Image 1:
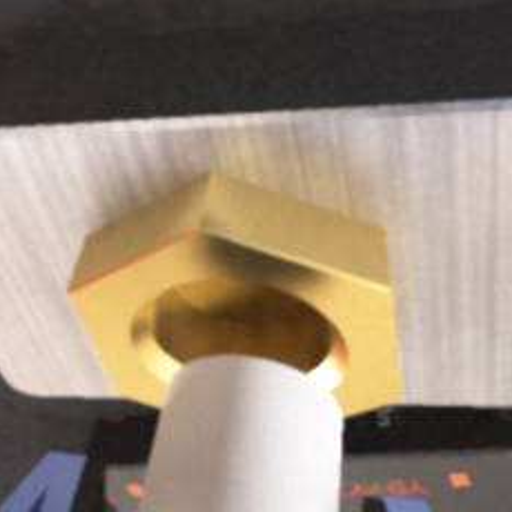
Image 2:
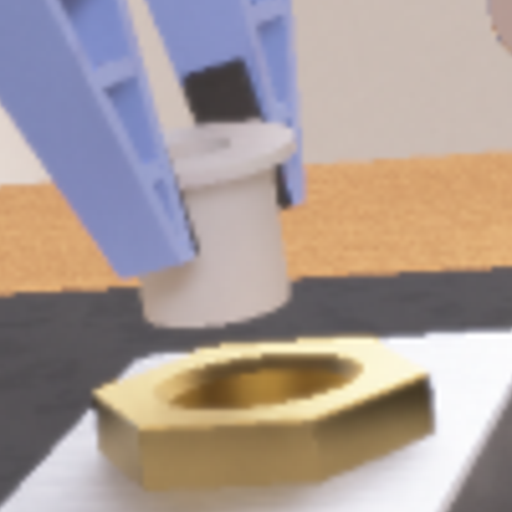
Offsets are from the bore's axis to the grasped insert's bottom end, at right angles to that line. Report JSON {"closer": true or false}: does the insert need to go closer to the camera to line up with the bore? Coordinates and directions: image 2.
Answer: {"closer": true}

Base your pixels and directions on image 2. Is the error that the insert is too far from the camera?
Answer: Yes

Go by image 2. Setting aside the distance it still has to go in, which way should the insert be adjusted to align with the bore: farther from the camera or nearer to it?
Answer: Nearer

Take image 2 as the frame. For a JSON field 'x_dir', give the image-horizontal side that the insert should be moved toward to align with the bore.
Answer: right

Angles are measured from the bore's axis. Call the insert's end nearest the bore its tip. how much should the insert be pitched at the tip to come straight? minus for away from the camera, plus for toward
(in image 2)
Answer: +2.6°

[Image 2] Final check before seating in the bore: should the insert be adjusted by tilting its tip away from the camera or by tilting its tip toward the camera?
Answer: It should be adjusted by tilting its tip 2.6° toward the camera.

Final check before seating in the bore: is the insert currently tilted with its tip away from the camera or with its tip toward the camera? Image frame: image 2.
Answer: It is tilted with its tip 2.6° away from the camera.
